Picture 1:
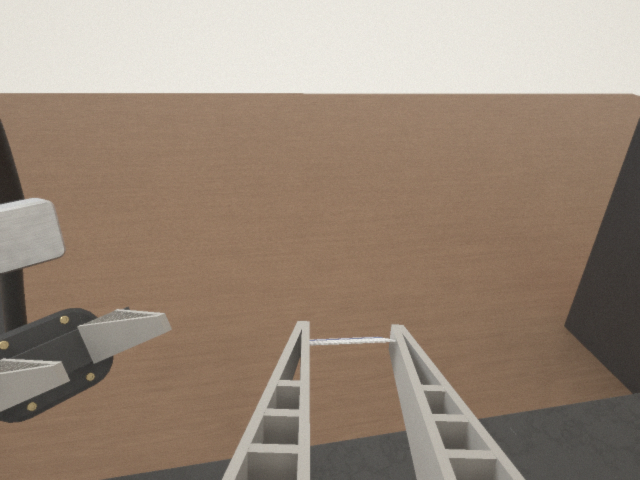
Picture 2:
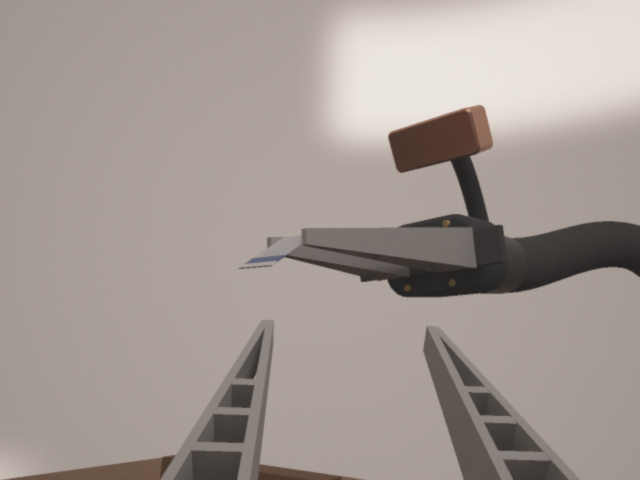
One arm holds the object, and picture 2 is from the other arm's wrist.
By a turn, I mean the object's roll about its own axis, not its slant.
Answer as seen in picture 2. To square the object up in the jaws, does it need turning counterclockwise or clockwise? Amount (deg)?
counterclockwise, 4 degrees

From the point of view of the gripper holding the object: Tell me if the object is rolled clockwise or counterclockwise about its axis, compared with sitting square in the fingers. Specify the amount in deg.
counterclockwise, 4 degrees
